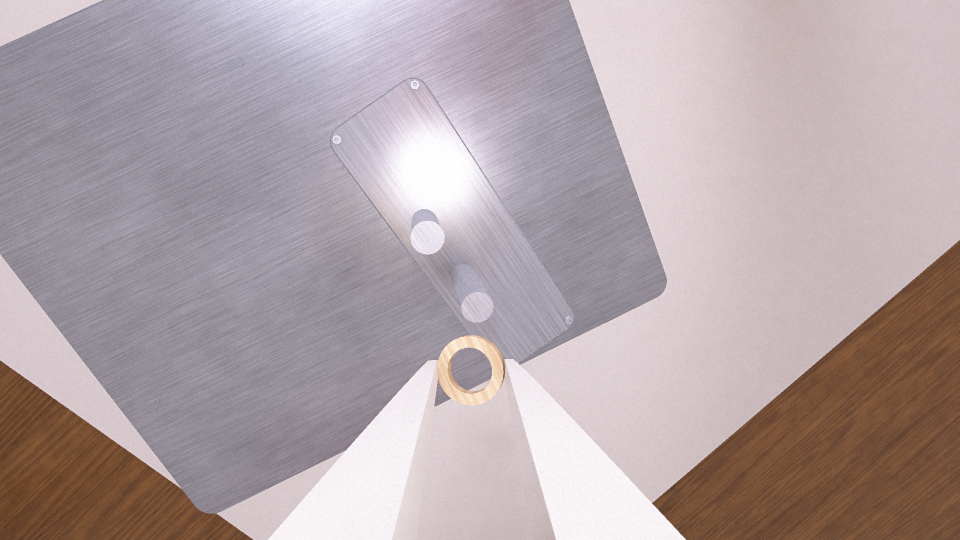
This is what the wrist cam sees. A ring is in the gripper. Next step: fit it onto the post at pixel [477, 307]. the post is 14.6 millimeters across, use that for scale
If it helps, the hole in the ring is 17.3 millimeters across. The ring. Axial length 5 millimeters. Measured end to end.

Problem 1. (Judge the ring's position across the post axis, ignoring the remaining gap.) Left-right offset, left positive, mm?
11 mm

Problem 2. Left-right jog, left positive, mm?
-11 mm

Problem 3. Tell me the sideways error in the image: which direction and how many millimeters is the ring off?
Left, 11 mm

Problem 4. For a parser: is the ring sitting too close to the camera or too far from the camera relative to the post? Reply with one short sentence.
It is too far from the camera.

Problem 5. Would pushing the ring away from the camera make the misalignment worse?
Yes

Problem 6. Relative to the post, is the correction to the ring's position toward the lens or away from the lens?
Toward the lens

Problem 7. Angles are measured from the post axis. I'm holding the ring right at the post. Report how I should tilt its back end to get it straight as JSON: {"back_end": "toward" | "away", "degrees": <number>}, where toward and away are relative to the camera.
{"back_end": "away", "degrees": 22}

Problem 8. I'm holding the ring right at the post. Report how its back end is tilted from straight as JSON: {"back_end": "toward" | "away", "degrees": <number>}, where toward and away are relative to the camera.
{"back_end": "toward", "degrees": 22}

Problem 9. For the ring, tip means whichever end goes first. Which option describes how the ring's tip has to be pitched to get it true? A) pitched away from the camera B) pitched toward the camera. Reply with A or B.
B

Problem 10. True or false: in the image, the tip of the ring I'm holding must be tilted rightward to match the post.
False
